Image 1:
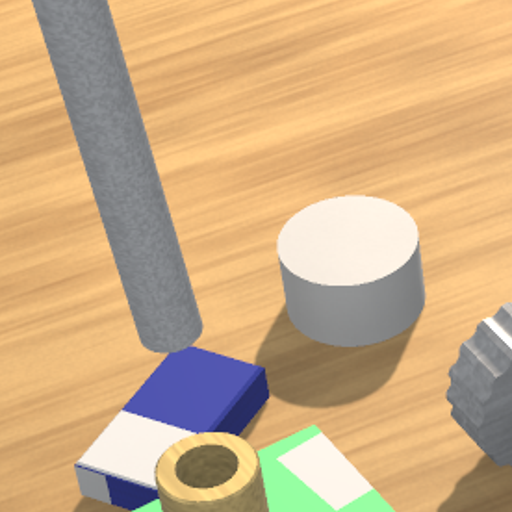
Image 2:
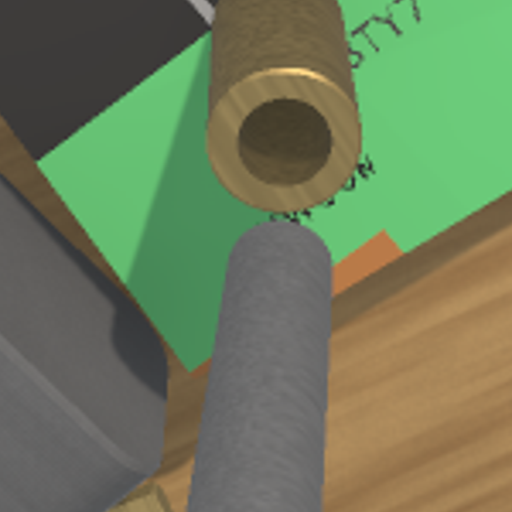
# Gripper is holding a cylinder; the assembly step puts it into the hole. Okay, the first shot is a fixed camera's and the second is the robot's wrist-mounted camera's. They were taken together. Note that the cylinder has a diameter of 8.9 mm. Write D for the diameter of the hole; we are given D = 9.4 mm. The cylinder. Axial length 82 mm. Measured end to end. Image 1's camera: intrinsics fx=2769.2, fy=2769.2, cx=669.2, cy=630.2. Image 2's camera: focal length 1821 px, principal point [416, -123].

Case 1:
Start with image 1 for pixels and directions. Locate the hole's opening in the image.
[206, 466]
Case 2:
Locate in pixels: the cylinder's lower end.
[172, 333]
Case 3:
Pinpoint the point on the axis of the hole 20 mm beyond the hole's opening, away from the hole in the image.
[185, 364]
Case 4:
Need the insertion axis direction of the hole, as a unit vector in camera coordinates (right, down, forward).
[0.03, 0.68, 0.74]
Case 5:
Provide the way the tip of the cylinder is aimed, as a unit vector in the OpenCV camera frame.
[0.09, 0.66, 0.74]
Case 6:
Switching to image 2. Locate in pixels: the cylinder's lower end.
[280, 266]
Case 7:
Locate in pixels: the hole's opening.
[284, 142]
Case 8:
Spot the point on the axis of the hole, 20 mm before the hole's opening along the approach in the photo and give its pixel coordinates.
[290, 230]
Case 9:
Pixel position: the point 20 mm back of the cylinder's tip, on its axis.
[267, 391]
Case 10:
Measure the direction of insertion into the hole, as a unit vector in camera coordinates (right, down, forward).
[-0.09, -0.25, 0.96]
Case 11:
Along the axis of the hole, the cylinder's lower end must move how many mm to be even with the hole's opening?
26.1 mm
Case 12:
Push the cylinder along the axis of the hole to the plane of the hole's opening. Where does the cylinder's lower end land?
[275, 146]
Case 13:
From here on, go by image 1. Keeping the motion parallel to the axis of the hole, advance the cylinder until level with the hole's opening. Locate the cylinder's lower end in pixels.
[200, 468]
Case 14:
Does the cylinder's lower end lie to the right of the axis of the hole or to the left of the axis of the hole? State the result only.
left
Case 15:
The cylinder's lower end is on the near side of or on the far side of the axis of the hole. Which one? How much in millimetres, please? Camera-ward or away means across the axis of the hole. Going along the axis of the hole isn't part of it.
near side, 0.2 mm
